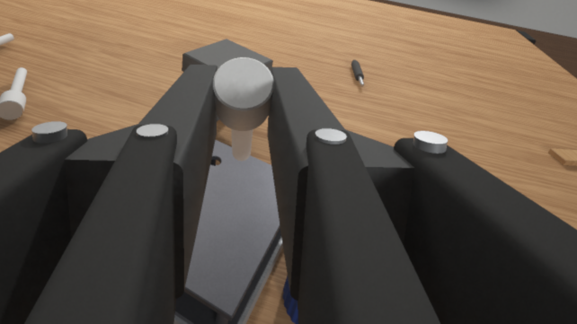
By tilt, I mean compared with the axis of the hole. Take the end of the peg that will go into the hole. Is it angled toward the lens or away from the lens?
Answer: Away from the lens
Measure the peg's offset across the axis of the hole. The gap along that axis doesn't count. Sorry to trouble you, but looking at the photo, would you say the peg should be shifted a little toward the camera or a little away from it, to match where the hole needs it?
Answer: away
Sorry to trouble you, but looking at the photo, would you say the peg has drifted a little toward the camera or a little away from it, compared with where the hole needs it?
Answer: toward
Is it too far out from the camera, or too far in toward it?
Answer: Too far in toward the camera, 44 mm.
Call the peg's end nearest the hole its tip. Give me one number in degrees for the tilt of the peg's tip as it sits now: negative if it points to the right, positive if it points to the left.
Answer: -4.2°
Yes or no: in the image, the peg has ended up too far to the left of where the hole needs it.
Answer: No
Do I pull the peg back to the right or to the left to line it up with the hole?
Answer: left
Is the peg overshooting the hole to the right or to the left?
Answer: right
